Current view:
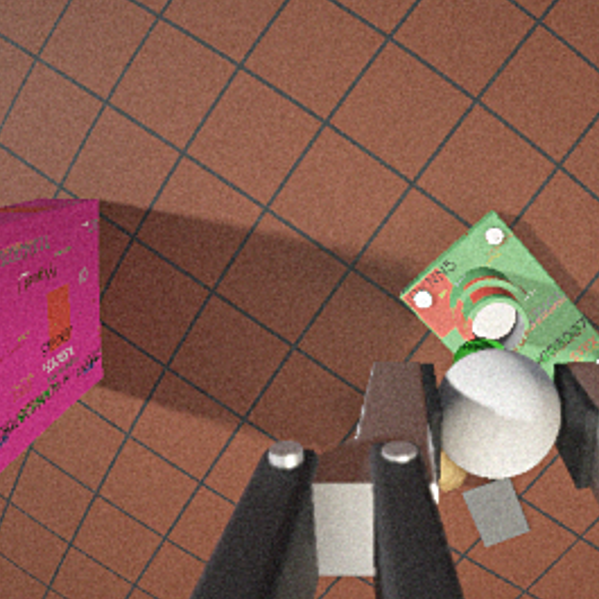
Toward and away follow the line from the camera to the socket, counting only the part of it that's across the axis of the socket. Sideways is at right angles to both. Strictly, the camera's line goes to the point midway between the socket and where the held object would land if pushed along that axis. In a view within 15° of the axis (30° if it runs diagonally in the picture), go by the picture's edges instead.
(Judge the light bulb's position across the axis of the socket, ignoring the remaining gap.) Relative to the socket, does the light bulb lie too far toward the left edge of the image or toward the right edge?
It lies too far toward the left edge.
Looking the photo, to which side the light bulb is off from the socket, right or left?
Left
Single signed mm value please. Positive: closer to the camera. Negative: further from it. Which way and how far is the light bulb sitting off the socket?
4.7
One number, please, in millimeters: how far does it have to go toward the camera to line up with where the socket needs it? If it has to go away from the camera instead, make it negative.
-4.7 mm
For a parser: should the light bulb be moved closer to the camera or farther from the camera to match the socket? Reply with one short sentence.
It should be moved farther from the camera.
